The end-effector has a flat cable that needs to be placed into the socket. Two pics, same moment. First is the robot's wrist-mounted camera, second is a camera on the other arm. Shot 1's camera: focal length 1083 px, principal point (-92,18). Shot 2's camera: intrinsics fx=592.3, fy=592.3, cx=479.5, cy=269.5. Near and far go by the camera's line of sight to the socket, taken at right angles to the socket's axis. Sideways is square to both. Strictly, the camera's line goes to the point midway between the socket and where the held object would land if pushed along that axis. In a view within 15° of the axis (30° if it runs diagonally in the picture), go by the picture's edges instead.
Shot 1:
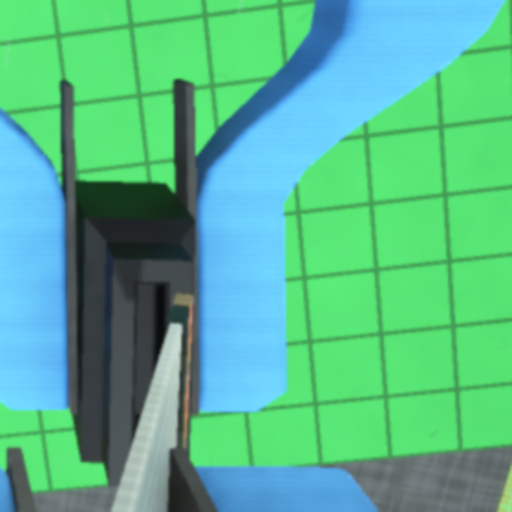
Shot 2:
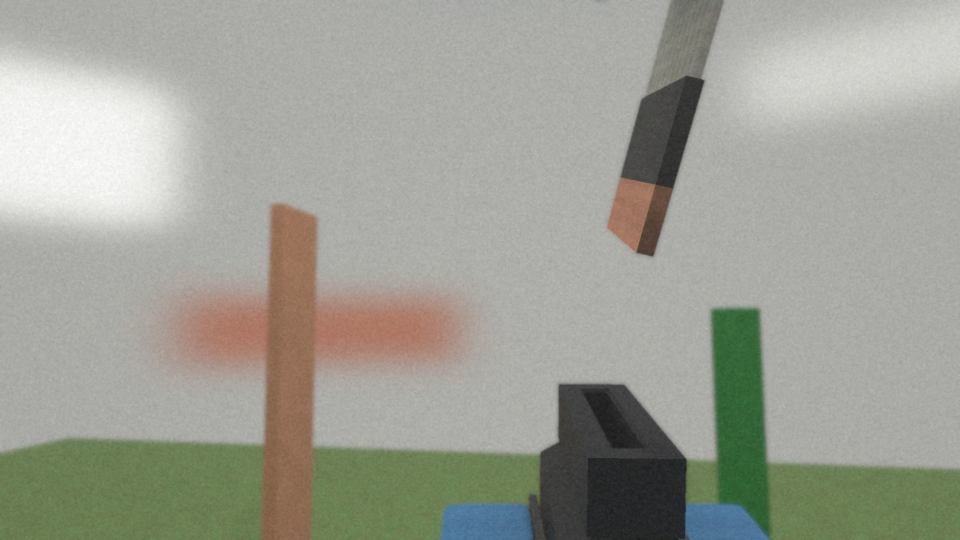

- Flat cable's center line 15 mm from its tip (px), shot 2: (690,10)
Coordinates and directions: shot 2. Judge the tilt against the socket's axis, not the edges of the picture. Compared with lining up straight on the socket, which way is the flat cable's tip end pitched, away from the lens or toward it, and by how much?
Away from the lens, 4.8°
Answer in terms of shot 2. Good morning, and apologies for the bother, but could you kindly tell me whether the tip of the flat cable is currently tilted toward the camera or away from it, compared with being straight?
Away
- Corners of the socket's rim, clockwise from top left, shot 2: (582,389), (606,389), (646,447), (613,446)
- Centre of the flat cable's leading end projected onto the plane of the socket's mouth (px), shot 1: (148,326)
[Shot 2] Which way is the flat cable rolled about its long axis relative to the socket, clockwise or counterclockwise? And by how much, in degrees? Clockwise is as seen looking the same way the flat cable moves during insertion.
Clockwise, 1.8 deg
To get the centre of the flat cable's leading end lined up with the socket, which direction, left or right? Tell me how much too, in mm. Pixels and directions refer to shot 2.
Left, 1.0 mm
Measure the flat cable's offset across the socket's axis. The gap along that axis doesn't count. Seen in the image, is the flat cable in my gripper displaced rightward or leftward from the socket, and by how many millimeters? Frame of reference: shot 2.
Rightward, 1.0 mm
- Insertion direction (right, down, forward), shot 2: [0.00, 1.00, 0.07]
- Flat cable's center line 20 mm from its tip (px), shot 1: (157,504)
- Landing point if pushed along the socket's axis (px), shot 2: (622,430)
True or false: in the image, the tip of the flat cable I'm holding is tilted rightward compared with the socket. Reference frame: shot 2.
False
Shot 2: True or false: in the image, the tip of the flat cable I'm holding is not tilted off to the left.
False
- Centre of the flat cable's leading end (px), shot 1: (179,395)
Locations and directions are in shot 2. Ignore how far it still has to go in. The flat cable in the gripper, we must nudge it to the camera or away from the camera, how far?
Away from the camera, 3.7 mm.
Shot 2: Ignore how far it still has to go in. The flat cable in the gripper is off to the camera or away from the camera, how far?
To the camera, 3.7 mm.
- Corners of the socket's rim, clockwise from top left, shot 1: (138,284), (166,285), (162,463), (134,462)
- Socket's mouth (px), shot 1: (150,374)
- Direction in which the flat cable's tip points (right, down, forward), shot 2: [-0.22, 0.96, 0.20]
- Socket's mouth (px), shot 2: (609,413)
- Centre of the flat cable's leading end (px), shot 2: (626,240)
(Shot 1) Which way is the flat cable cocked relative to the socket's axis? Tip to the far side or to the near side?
Far side
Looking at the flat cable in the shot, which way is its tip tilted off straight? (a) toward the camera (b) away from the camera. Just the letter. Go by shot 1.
b
